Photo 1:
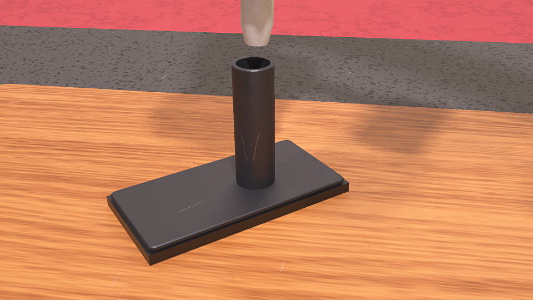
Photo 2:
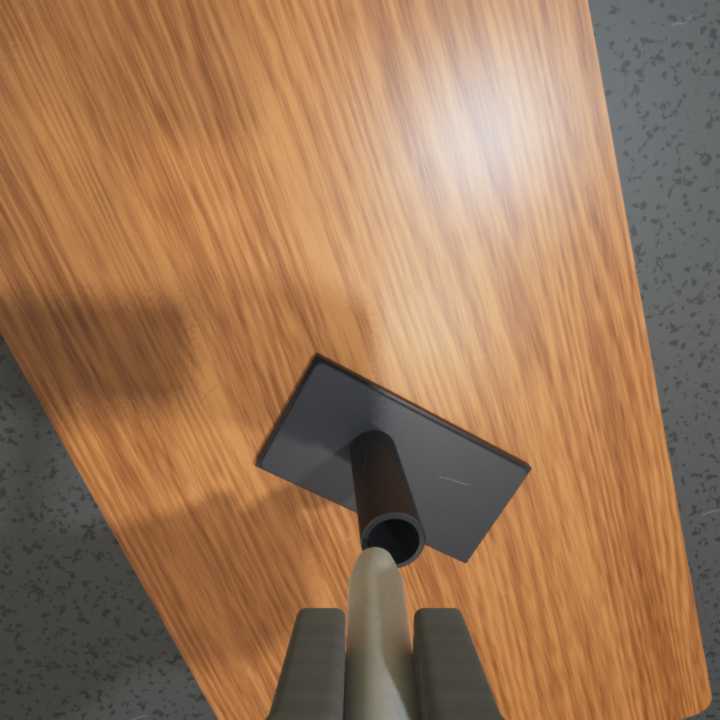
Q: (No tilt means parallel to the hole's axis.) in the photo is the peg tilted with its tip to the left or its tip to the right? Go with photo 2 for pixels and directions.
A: right
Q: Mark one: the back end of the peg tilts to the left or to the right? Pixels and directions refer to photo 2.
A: left
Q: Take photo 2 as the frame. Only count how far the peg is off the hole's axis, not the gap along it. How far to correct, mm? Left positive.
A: -5.9 mm
